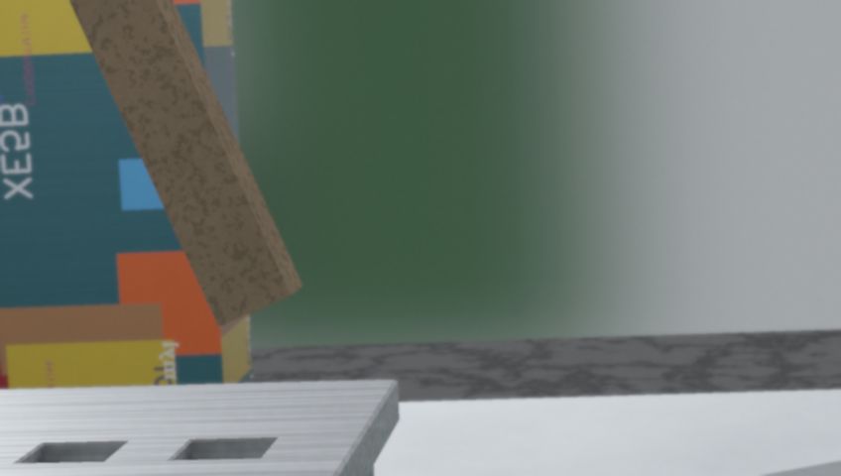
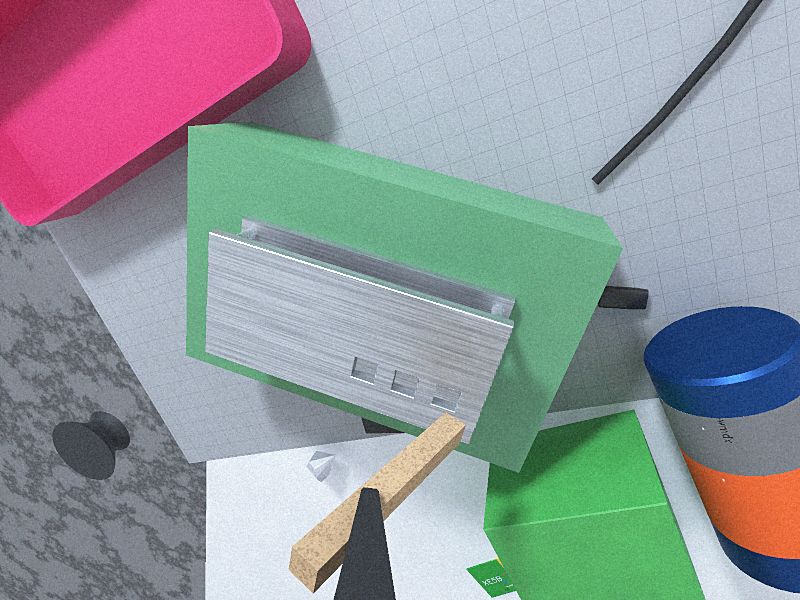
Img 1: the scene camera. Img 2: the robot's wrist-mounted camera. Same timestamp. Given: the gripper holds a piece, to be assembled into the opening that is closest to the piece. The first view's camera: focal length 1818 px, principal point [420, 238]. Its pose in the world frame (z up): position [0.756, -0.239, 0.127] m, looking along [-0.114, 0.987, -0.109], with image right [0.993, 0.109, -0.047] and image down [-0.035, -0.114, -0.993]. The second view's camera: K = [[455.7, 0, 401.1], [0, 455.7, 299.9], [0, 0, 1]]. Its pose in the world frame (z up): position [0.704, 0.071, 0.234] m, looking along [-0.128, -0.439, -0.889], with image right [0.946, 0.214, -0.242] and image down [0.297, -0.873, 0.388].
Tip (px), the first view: [261, 306]
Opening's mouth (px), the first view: [224, 448]
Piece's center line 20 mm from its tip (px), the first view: [187, 143]
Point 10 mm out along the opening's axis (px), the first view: [219, 361]
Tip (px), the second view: [452, 427]
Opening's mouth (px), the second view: [446, 398]
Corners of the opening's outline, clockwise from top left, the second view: [437, 384], [461, 392], [454, 412], [431, 404]
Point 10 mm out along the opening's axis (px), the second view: [442, 413]
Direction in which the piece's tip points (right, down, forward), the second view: [0.57, -0.24, 0.78]
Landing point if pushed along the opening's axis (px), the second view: [458, 402]
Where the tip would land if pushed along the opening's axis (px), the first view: [269, 447]

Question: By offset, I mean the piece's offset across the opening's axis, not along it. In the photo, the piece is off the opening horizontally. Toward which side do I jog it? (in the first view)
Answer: The left side

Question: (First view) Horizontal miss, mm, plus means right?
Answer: 5.1 mm

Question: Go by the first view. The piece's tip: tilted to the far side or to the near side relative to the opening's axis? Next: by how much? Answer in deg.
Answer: 5° to the near side

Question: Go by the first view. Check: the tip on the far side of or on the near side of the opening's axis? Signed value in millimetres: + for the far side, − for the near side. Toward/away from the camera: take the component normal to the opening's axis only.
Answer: -0.9

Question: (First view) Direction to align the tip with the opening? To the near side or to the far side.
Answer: Far side
